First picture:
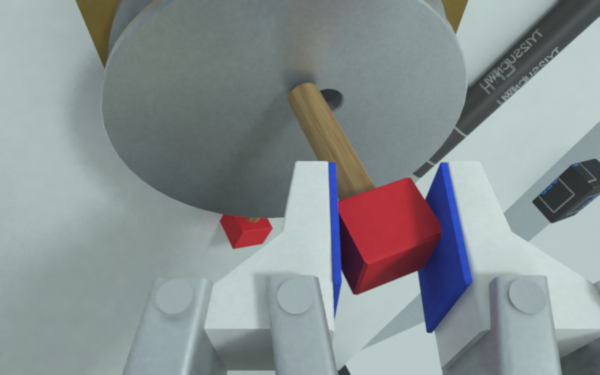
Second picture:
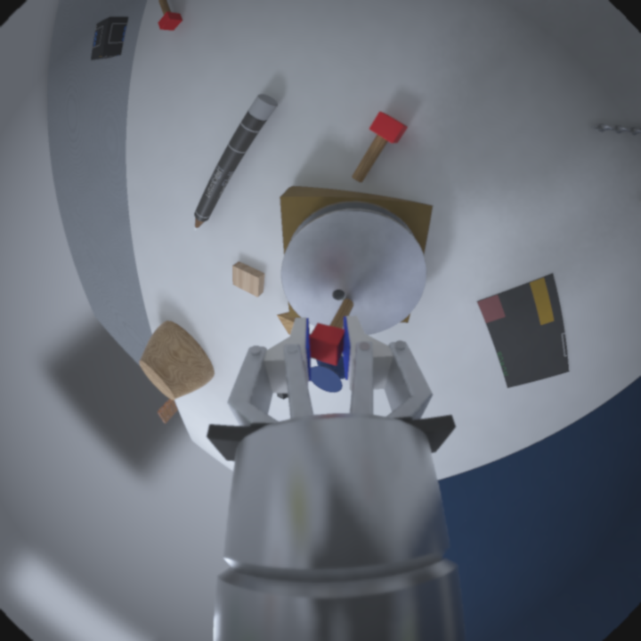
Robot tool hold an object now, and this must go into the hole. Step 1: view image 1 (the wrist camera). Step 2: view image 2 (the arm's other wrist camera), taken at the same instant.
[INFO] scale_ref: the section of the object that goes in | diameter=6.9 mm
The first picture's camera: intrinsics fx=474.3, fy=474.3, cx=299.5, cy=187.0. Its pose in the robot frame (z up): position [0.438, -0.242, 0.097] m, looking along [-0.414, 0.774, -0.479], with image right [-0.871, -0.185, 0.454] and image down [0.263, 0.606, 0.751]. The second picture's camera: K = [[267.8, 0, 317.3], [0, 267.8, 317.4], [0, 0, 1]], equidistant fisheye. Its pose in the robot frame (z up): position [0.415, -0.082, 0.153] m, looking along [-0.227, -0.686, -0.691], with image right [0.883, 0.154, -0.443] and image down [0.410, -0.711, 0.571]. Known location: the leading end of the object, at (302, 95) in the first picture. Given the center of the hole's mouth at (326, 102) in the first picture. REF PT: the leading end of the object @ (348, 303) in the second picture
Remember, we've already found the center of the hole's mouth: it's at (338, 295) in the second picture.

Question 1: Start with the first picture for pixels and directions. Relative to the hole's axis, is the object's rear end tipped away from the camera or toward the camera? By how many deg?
away, 3.4°

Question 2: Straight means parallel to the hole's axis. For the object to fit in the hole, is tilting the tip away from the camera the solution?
Yes

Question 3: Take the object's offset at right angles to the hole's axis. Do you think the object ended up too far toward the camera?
Yes

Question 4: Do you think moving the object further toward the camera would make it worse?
Yes

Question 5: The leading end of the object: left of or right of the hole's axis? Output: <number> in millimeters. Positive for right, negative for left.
-5

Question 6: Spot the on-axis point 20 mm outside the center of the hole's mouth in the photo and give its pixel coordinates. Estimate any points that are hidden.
(340, 177)

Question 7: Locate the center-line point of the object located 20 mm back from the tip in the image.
(344, 170)

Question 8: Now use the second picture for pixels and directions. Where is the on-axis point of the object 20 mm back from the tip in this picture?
(337, 325)

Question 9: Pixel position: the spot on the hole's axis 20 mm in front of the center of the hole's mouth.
(337, 317)

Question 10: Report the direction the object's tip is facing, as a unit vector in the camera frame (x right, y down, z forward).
[0.37, -0.58, 0.72]

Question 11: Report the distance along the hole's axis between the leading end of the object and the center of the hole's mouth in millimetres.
2 mm

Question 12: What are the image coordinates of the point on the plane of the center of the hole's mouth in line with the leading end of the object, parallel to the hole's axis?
(348, 301)

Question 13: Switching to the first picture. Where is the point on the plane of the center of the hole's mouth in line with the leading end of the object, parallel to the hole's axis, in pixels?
(301, 88)

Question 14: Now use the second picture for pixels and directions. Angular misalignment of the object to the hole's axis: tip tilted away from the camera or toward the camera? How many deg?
away, 1.1°
